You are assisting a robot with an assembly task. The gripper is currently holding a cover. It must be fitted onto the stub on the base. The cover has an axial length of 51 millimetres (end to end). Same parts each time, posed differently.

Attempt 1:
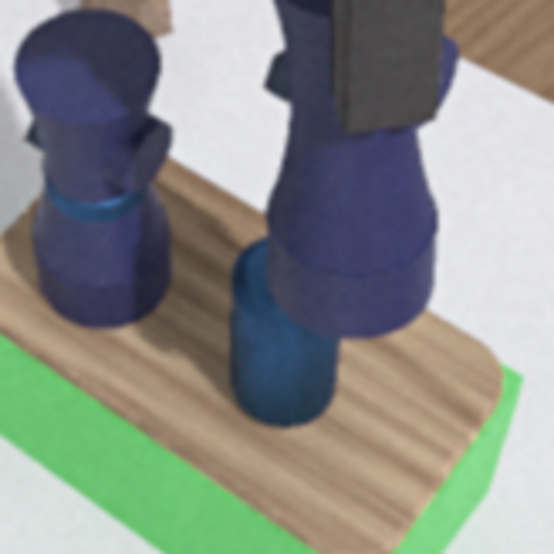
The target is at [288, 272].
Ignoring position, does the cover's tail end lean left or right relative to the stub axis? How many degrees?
Left, 3°
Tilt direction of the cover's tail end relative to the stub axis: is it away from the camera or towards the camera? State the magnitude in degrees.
Away, 9°
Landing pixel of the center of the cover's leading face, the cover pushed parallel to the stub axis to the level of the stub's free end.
[346, 326]
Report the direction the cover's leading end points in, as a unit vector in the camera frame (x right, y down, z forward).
[0.11, 0.78, 0.61]

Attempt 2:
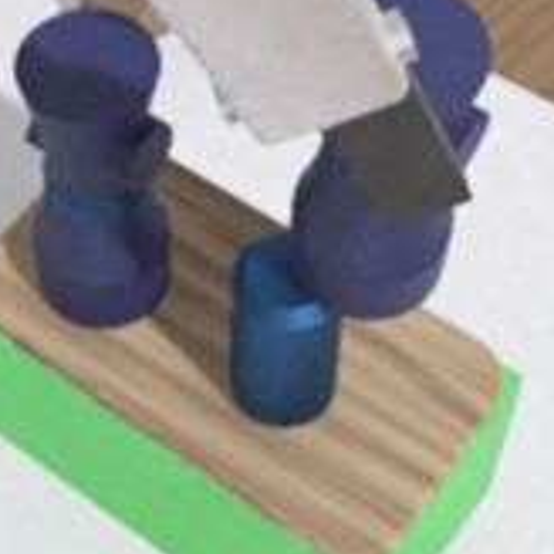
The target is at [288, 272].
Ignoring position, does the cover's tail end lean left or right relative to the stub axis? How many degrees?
Right, 1°
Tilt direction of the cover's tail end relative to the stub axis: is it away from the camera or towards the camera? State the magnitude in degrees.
Towards, 8°
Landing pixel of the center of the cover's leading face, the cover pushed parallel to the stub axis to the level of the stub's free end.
[365, 256]
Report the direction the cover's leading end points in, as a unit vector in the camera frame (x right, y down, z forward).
[0.09, 0.57, 0.82]

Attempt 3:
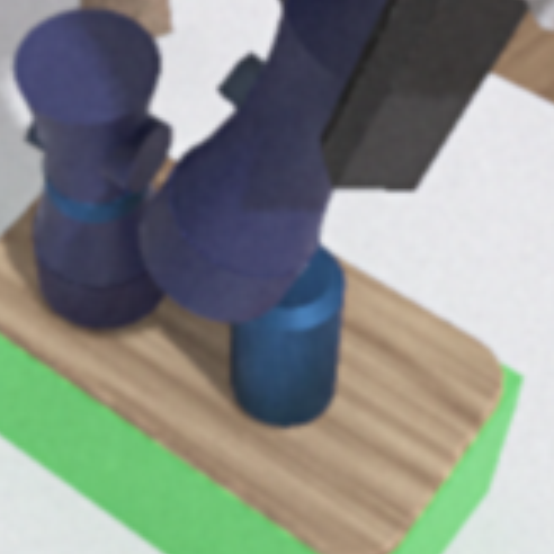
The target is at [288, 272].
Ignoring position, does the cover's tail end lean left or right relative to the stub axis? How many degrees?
Right, 20°
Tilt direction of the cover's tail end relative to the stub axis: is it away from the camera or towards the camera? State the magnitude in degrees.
0°
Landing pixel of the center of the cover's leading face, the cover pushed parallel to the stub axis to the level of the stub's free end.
[214, 280]
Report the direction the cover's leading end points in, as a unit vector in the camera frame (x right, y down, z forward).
[-0.25, 0.63, 0.74]

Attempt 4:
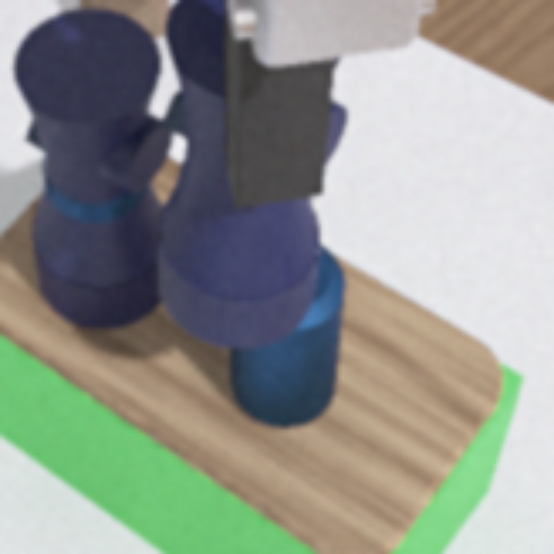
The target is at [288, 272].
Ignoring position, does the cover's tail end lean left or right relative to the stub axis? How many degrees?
Right, 2°
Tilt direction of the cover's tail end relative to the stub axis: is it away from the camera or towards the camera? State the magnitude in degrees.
0°
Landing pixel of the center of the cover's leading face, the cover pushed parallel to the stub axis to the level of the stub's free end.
[236, 286]
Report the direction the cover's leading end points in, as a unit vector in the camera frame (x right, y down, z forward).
[0.06, 0.68, 0.73]

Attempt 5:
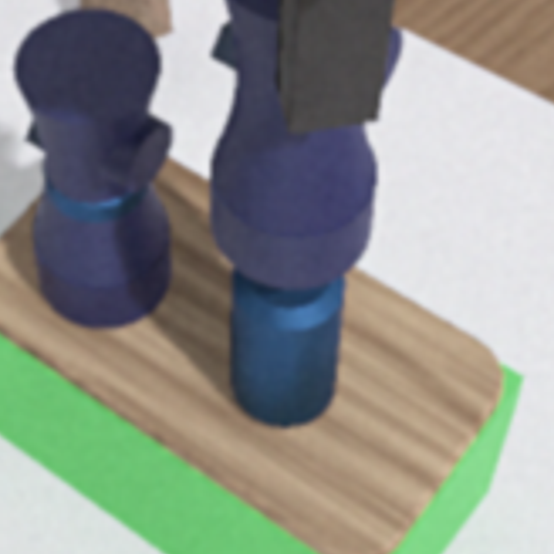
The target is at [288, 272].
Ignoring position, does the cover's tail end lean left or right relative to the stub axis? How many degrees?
0°
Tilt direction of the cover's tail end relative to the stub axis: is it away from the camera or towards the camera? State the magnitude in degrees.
0°
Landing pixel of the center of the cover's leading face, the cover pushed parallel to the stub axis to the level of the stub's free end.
[288, 272]
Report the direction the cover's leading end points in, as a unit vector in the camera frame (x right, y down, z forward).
[0.09, 0.68, 0.73]

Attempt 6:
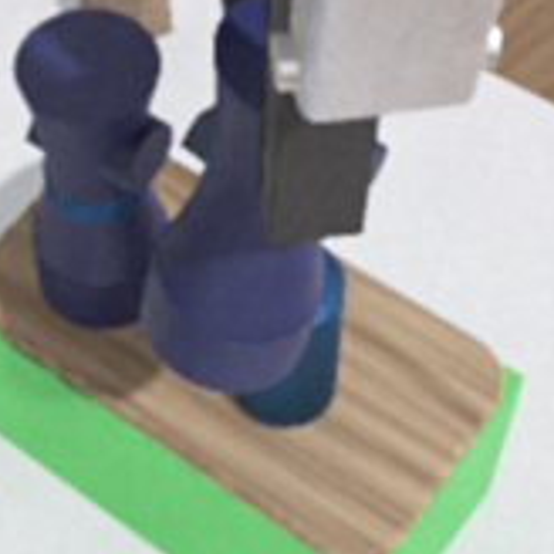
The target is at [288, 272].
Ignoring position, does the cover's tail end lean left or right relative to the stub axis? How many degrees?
Right, 10°
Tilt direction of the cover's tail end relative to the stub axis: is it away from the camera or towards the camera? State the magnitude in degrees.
Away, 3°
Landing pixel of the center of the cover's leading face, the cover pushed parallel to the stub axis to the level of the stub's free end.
[222, 363]
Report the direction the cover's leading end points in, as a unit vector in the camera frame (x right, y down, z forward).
[-0.08, 0.69, 0.72]

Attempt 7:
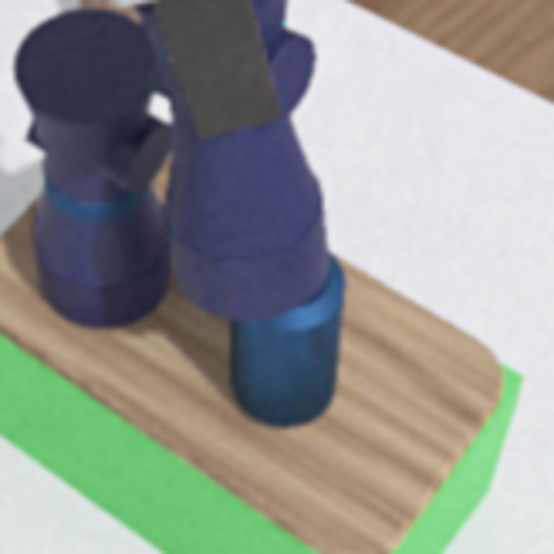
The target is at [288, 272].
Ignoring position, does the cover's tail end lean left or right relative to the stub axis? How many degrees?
Left, 7°
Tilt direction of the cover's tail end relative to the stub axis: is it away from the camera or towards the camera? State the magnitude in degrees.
Away, 9°
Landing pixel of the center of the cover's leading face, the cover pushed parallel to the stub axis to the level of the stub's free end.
[251, 270]
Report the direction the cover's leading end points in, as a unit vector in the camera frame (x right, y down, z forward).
[0.18, 0.78, 0.60]

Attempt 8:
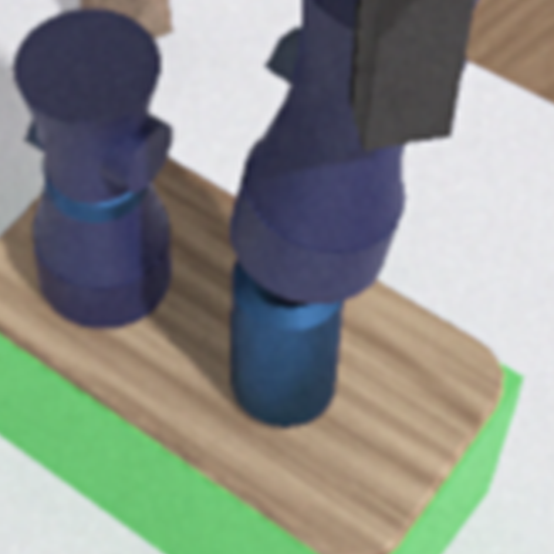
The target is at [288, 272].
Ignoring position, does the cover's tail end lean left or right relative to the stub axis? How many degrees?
Right, 8°
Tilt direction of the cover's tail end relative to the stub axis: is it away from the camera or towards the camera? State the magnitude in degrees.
Away, 2°
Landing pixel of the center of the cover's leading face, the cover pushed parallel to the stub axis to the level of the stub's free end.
[305, 270]
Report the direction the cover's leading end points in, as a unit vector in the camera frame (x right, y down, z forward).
[-0.05, 0.69, 0.72]
